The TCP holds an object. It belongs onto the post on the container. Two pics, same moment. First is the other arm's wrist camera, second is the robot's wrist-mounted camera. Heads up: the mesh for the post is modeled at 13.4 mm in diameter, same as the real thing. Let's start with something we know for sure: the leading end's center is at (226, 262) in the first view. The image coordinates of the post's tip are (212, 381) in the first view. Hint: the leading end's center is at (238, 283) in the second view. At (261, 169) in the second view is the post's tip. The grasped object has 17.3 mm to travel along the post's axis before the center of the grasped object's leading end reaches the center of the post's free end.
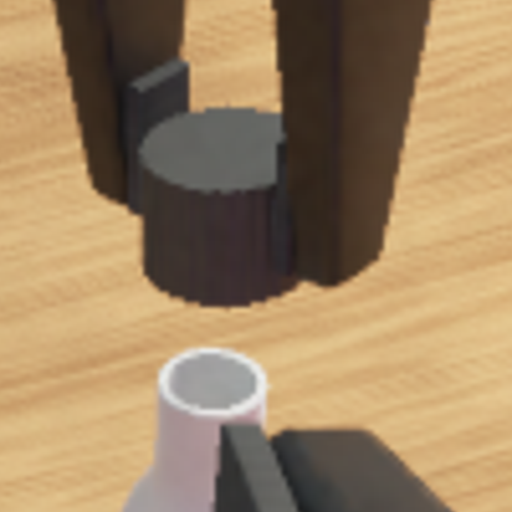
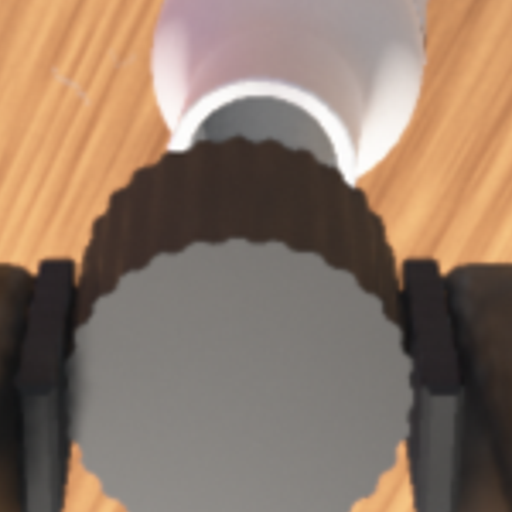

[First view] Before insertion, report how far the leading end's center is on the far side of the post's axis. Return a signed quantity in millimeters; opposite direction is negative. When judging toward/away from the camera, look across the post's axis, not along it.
1.1
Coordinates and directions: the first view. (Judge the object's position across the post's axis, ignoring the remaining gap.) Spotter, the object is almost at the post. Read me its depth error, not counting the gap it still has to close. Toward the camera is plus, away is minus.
-1.1 mm
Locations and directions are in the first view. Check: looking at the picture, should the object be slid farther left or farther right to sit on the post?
Farther left
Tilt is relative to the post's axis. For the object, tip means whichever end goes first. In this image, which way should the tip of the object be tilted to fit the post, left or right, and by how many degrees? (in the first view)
Left, 2.9 degrees
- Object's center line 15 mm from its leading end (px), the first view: (227, 151)
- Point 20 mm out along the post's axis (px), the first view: (220, 249)
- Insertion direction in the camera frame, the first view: [0.07, 0.73, 0.67]
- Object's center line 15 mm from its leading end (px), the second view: (238, 395)
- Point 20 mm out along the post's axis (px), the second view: (234, 280)
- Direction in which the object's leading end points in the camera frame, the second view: [0.00, -0.45, 0.89]
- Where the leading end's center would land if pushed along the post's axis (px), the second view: (261, 187)
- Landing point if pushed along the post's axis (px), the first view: (219, 376)
